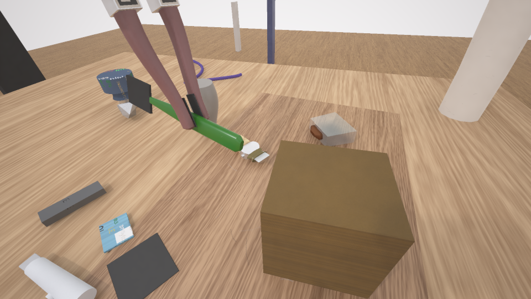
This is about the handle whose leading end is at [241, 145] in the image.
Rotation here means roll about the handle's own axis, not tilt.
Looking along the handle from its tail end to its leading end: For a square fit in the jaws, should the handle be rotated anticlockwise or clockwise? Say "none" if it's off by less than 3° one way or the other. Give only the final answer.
Clockwise
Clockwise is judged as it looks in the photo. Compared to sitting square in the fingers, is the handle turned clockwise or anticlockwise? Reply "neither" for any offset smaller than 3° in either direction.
Clockwise
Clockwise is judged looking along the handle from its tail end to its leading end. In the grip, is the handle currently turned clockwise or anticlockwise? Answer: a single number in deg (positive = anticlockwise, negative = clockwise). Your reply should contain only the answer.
+13
